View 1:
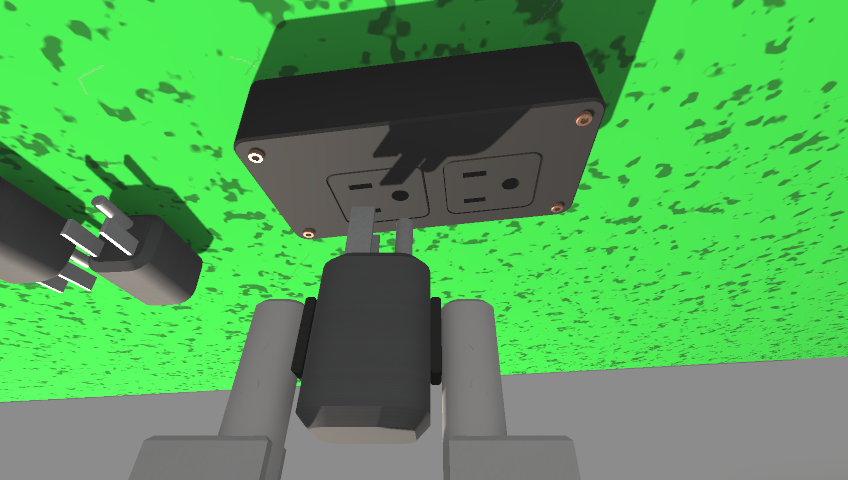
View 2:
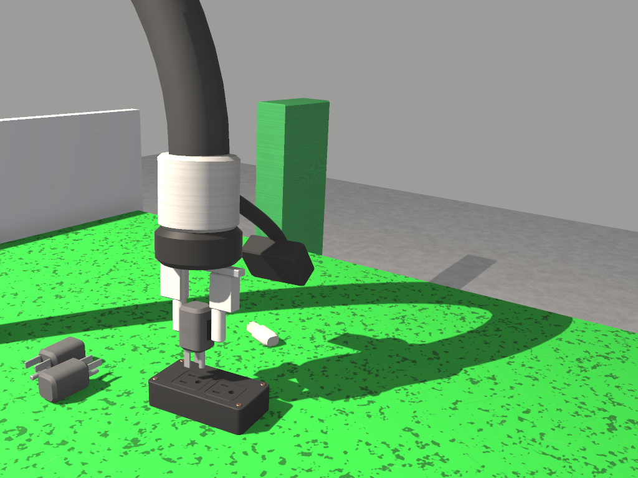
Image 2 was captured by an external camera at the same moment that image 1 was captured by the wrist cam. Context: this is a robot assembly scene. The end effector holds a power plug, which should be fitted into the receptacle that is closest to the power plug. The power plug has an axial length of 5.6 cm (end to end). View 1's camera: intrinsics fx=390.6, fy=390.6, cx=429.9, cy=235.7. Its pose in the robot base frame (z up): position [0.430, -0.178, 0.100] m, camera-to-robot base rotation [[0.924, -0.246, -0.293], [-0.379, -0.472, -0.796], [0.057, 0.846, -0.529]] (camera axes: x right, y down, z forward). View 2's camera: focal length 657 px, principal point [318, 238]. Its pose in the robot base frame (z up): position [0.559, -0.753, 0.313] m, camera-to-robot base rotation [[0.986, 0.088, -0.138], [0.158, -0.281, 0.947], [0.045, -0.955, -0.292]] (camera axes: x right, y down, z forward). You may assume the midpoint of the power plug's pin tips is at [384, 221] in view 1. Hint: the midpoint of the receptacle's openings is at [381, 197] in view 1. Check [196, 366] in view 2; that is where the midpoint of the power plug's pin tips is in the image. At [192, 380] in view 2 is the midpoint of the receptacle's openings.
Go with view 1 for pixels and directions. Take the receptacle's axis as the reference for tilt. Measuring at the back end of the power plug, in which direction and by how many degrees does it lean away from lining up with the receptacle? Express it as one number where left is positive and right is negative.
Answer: +4°
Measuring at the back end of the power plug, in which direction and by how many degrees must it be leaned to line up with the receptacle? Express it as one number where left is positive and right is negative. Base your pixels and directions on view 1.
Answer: -4°
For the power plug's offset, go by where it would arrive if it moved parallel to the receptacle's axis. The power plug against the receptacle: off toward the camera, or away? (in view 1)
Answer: toward the camera
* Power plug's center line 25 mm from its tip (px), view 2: [196, 339]
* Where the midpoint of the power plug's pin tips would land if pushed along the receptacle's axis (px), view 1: [384, 189]
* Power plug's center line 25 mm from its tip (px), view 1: [377, 300]
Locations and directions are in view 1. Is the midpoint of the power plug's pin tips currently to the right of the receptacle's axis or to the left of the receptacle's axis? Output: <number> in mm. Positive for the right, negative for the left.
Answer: 1.0
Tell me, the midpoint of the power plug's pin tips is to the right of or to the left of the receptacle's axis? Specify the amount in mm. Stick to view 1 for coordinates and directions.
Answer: 1.0 mm right
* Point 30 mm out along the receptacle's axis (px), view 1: [380, 285]
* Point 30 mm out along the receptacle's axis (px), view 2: [192, 348]
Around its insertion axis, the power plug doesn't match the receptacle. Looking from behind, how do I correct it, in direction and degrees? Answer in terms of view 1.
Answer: Counter-clockwise by 6°
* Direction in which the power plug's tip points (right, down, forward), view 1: [0.00, -0.80, 0.60]
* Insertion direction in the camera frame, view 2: [-0.04, 0.96, 0.29]
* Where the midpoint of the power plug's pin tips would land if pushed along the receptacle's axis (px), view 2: [196, 378]
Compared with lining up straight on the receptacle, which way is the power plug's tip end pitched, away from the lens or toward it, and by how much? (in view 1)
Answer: Away from the lens, 4°
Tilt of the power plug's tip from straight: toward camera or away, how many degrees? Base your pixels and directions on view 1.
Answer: Away, 4°
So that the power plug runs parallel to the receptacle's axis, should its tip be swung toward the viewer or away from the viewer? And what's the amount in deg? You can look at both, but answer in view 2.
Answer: 6 degrees away
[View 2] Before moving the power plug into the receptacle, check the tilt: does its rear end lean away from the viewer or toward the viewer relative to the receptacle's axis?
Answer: Away
